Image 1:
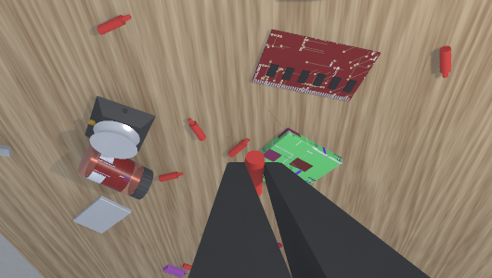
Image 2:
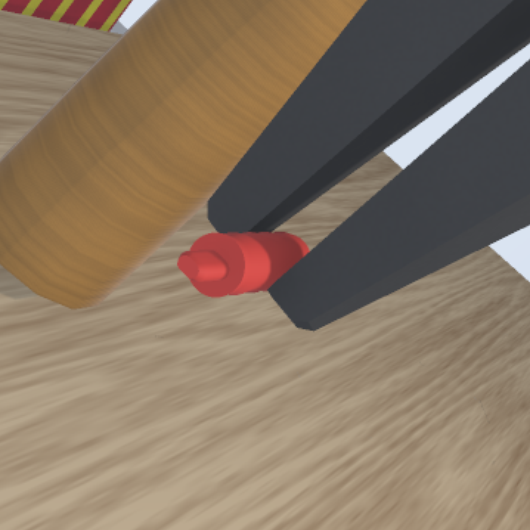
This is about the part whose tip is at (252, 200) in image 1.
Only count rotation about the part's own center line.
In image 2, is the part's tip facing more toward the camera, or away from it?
toward
